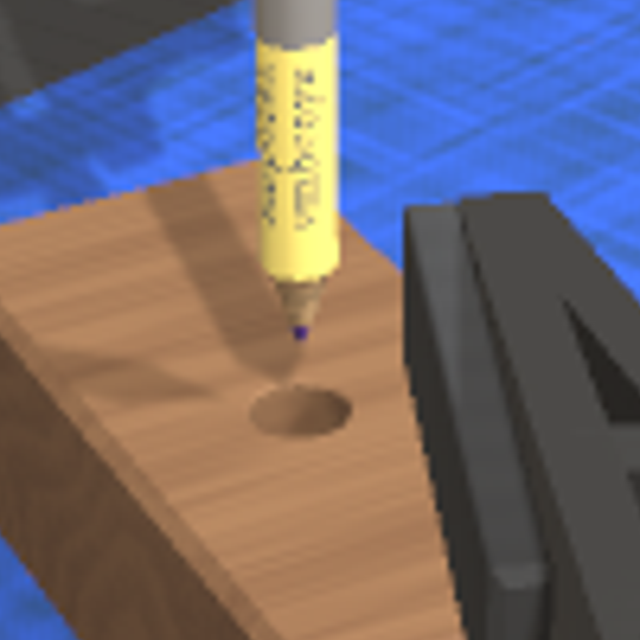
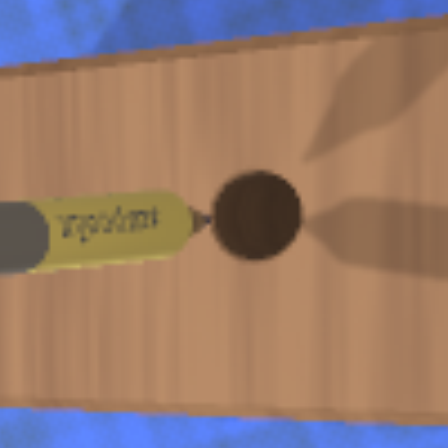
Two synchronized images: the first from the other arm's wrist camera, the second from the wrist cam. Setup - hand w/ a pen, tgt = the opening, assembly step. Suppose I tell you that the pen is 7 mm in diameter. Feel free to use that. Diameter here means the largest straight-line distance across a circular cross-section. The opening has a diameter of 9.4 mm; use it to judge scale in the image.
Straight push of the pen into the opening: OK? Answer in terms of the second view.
Yes. It's lined up and straight, so push it straight in.
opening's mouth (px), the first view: x=298, y=409
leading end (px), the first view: x=300, y=341
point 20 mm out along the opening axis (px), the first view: x=295, y=223
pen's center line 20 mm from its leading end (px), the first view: x=296, y=150
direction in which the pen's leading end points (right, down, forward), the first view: [0.04, 0.86, 0.51]
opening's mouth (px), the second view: x=255, y=215
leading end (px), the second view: x=207, y=220
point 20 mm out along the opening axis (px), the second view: x=143, y=225
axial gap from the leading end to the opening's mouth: 8 mm
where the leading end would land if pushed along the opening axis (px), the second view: x=250, y=216
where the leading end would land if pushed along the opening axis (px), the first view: x=302, y=412
